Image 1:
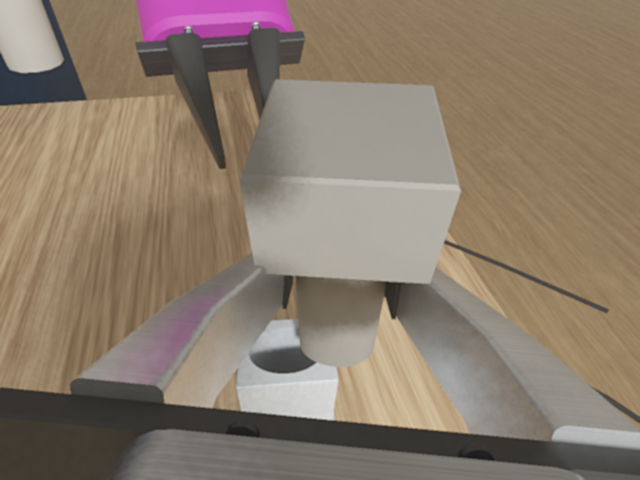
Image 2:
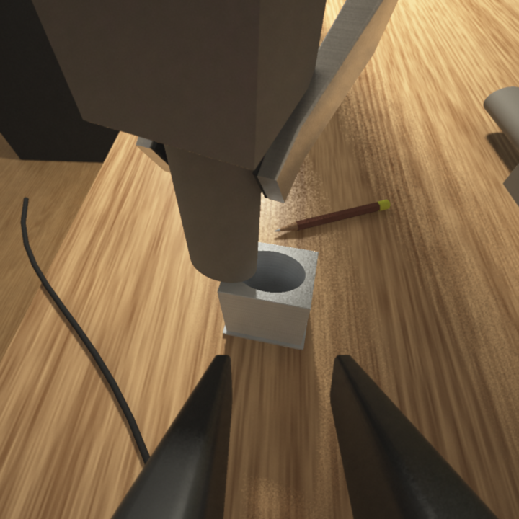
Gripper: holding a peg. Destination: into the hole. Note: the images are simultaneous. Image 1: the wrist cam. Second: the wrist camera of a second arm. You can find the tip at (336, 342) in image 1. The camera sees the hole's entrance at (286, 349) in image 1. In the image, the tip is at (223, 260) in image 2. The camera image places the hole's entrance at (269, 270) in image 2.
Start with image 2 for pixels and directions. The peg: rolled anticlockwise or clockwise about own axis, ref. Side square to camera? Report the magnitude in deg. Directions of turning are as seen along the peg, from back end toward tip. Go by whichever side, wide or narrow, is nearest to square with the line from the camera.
30° clockwise

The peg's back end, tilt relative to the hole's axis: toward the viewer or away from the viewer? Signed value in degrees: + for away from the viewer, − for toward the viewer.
1

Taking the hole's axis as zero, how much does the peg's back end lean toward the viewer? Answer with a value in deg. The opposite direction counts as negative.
-1

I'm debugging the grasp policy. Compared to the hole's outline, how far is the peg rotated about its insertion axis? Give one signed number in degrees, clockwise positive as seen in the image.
10°

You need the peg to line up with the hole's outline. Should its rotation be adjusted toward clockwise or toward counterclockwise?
It should be adjusted toward counterclockwise.

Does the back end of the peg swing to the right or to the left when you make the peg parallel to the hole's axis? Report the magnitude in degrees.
3° left

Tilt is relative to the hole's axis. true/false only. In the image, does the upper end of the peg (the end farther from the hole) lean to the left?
false

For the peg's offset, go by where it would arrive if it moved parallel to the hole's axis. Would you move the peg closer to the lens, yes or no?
Yes

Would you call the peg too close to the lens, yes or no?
No

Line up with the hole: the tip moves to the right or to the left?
right

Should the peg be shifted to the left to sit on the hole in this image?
No
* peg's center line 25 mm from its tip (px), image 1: (338, 316)
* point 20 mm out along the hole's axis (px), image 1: (285, 327)
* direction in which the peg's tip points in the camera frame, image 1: [0.00, 0.69, 0.72]
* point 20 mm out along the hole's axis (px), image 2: (270, 248)
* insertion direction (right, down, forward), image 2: [0.01, 0.57, 0.82]
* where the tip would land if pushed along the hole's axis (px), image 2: (223, 263)
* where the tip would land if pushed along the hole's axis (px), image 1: (336, 345)

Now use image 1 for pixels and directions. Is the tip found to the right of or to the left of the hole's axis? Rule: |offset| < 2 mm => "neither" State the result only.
right

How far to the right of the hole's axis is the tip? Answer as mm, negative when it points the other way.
25.2

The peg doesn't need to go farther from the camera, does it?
No, it doesn't.

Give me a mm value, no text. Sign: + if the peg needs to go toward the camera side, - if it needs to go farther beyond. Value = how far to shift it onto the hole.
3.8
